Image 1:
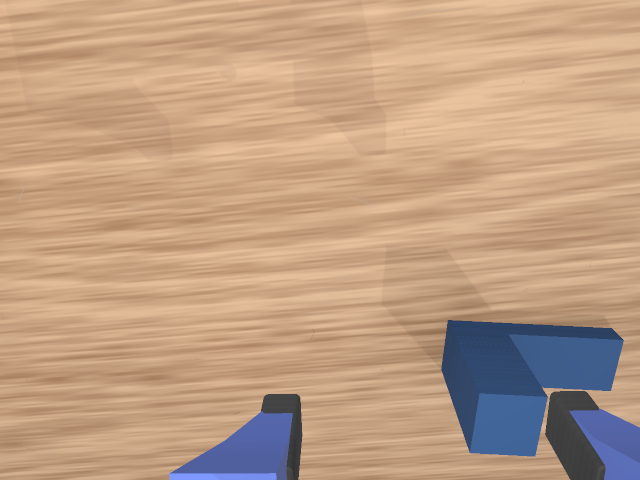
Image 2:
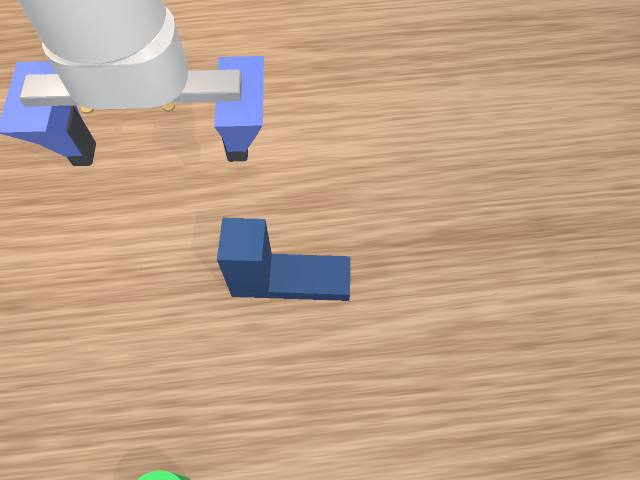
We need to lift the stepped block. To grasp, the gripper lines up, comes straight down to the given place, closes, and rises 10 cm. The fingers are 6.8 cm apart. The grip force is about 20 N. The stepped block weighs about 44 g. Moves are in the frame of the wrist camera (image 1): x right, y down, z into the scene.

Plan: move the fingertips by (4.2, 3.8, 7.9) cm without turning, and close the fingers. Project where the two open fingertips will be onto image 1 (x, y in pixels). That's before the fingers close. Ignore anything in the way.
(405, 443) and (566, 442)

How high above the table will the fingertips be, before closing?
2.9 cm

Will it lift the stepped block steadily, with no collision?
No.

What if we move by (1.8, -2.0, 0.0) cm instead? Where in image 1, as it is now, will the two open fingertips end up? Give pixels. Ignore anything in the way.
(364, 345) and (610, 341)

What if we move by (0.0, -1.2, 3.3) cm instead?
(304, 348) and (505, 345)

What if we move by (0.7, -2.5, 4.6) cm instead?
(324, 307) and (512, 304)

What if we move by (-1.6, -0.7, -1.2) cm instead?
(238, 402) and (504, 399)

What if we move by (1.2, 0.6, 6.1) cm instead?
(336, 379) and (510, 377)

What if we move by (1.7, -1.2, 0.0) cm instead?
(363, 372) and (609, 369)
